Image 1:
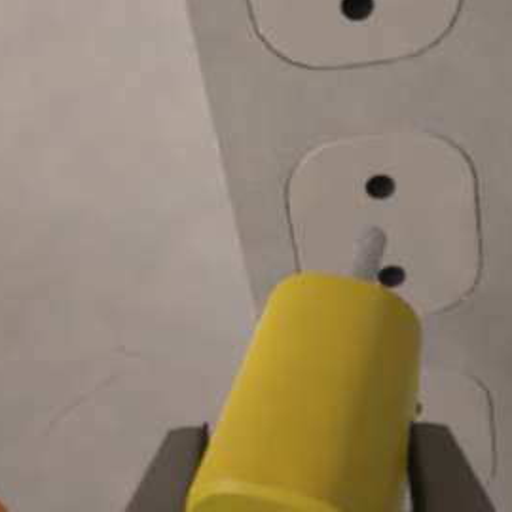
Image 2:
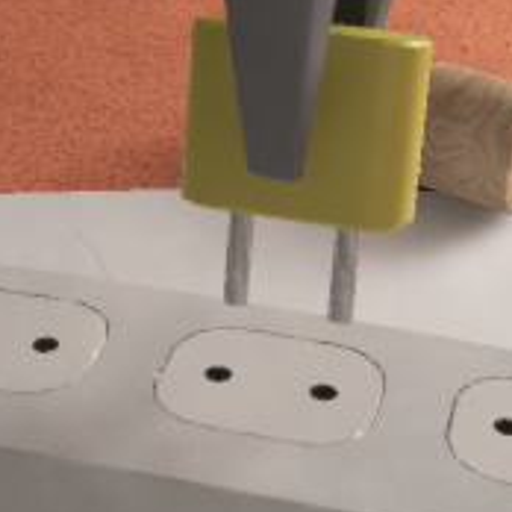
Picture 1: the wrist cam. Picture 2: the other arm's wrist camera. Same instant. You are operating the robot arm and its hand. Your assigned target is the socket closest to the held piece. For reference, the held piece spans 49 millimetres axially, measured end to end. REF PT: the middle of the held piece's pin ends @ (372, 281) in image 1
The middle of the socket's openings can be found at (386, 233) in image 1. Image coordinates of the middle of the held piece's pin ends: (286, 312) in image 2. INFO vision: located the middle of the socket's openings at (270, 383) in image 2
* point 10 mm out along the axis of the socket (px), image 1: (391, 272)
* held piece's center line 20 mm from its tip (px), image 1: (342, 385)
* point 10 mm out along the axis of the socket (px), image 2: (273, 335)
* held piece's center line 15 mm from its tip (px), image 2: (294, 228)
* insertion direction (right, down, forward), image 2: [-0.06, 0.72, 0.69]
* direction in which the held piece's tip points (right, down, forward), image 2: [-0.09, 0.88, 0.46]
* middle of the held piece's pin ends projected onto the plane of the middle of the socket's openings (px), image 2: (282, 374)
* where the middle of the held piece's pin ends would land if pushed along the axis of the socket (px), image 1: (366, 228)
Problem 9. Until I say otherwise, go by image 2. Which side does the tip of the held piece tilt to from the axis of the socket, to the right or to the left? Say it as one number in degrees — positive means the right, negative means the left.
-1
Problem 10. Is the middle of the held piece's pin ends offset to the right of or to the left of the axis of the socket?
right
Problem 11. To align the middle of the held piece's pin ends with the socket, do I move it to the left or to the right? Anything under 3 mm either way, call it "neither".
neither
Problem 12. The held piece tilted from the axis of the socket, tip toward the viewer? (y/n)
yes
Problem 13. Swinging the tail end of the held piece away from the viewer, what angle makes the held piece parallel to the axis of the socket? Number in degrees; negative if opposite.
-16
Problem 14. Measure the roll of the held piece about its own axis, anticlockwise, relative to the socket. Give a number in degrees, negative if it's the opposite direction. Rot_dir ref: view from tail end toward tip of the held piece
-8
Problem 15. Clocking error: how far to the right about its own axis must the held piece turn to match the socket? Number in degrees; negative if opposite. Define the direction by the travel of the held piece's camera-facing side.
+8
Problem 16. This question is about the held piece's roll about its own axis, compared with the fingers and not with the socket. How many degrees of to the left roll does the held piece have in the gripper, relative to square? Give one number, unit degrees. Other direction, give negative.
-1
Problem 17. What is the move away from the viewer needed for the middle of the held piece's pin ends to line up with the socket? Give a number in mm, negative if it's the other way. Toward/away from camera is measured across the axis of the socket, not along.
-2.8
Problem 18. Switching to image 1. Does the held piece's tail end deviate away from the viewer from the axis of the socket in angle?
yes
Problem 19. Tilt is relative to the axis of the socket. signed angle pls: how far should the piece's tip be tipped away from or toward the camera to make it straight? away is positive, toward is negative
+2°
